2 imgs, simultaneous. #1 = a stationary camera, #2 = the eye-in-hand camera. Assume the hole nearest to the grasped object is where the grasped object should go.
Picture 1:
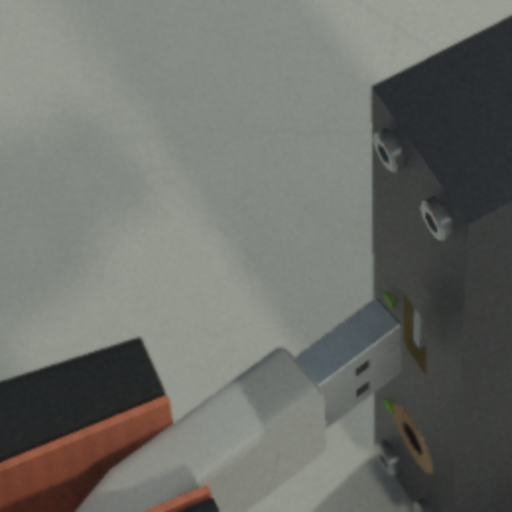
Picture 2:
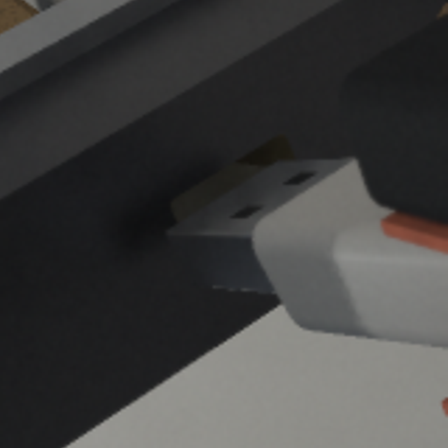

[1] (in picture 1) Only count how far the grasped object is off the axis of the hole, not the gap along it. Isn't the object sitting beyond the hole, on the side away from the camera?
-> No
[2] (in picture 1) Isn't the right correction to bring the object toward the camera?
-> No
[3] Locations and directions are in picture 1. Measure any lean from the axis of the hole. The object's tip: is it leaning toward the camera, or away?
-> away
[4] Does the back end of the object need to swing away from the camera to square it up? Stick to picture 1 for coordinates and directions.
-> Yes
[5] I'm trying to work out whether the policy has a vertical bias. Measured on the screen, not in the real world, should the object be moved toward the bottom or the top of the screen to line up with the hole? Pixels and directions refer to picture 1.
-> Bottom
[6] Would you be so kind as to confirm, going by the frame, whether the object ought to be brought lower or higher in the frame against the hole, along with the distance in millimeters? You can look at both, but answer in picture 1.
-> Lower, 1.4 mm
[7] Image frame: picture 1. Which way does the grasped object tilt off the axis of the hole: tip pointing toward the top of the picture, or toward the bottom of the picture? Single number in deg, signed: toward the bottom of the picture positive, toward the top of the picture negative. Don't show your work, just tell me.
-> -8
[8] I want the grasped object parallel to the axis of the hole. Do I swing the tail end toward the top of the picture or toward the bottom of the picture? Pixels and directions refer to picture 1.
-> Up
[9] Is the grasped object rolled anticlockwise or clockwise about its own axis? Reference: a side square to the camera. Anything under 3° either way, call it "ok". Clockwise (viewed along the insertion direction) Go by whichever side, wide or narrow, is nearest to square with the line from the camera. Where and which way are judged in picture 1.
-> Anticlockwise
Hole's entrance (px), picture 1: (415, 335)
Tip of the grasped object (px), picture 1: (389, 334)
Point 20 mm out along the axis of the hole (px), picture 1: (259, 419)
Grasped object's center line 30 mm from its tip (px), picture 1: (172, 496)
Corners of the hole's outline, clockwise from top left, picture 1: (404, 292), (427, 326), (425, 376), (403, 343)
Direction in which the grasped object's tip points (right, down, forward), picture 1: [0.76, -0.53, 0.38]
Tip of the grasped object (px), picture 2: (236, 222)
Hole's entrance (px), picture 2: (239, 194)
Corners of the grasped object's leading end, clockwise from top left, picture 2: (162, 231), (277, 159), (307, 213), (192, 287)
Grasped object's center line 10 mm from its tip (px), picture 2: (335, 224)
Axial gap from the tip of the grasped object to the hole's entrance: 3.4 mm
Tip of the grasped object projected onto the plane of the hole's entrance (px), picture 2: (203, 215)
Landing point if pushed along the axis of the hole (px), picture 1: (415, 320)
